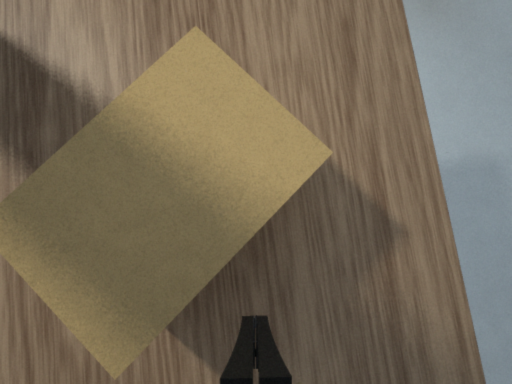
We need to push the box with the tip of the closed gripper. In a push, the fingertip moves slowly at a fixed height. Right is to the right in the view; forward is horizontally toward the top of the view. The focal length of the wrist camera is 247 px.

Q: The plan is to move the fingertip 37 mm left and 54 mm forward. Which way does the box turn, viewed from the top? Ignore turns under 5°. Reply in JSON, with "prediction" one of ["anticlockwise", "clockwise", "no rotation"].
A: {"prediction": "no rotation"}

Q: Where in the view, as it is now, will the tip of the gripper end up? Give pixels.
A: (196, 236)

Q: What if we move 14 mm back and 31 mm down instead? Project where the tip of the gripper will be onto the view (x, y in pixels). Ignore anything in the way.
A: (254, 328)

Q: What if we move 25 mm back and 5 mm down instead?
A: (255, 366)
